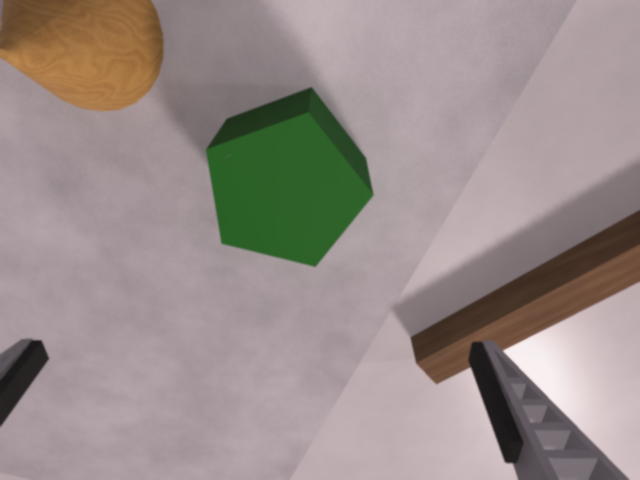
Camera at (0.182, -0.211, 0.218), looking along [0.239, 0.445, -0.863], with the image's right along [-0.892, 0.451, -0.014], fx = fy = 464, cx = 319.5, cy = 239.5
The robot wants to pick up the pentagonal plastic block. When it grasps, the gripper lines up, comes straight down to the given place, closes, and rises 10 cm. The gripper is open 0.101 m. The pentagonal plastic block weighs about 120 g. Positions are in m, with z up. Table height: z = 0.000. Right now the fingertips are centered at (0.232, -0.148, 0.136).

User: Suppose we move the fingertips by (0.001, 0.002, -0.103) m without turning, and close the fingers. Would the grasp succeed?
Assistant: Yes

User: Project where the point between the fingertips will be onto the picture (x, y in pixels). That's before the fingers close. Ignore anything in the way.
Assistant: (287, 185)

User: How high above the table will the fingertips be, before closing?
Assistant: 0.033 m

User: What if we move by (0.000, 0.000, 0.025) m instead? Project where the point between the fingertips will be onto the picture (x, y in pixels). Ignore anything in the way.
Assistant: (239, 440)

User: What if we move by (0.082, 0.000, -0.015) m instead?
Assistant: (34, 402)

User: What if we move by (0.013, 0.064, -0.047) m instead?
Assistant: (326, 384)

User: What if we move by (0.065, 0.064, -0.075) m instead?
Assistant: (228, 371)
